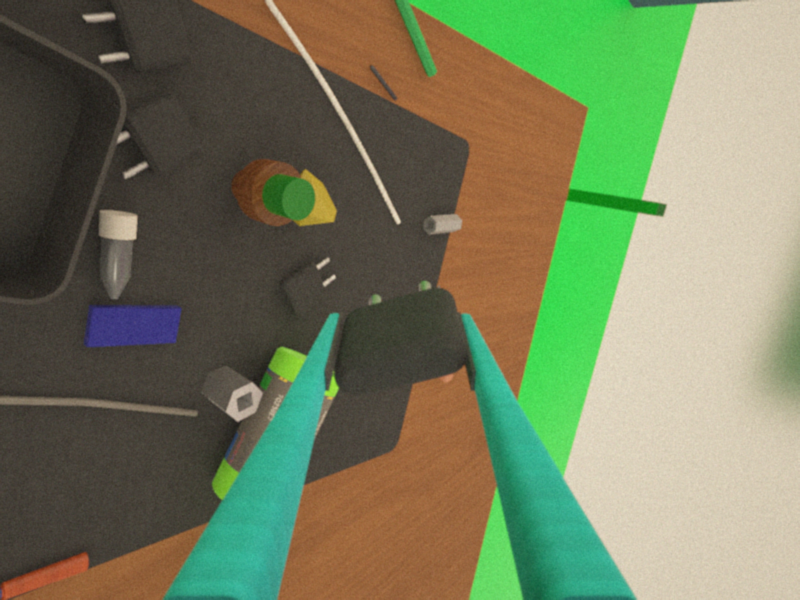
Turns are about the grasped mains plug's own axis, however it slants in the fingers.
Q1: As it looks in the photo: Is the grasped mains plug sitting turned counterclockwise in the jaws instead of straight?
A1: Yes
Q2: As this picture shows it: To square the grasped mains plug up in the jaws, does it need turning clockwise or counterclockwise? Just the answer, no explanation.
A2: Clockwise
